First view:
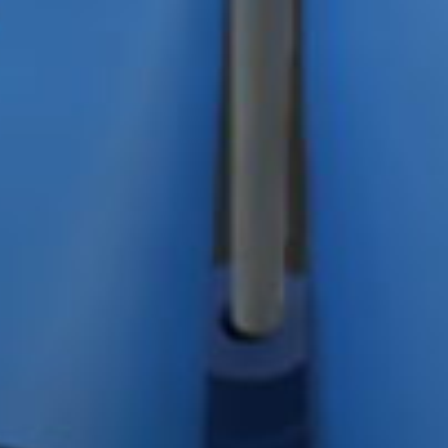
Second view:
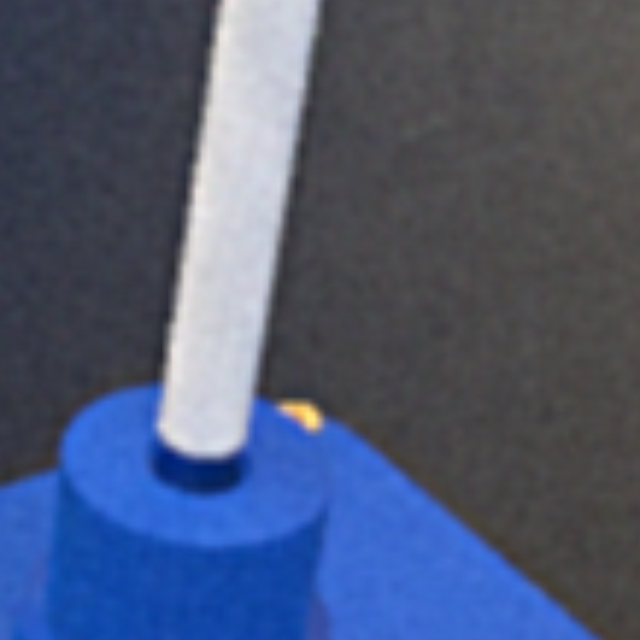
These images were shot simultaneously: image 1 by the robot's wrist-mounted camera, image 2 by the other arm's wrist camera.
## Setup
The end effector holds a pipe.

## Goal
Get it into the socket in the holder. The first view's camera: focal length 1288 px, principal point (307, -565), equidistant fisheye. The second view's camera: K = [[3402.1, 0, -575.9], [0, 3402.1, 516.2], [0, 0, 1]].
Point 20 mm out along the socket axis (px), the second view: (233, 239)
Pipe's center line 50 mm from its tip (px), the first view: (262, 35)
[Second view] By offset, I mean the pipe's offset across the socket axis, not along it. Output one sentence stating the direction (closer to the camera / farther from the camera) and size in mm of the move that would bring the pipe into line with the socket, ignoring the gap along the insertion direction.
Move it 1.6 mm closer to the camera.
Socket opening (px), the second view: (197, 462)
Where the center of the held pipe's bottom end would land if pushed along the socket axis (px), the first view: (257, 323)
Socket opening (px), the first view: (246, 319)
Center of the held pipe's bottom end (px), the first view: (257, 315)
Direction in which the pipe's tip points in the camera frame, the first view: [-0.03, 0.97, 0.24]
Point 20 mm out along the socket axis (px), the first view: (247, 223)
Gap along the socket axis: 0.18 cm
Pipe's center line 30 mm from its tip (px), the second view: (256, 85)
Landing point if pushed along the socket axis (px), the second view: (199, 449)
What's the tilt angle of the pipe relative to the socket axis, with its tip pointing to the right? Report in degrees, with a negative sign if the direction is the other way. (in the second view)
0
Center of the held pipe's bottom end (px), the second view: (202, 430)
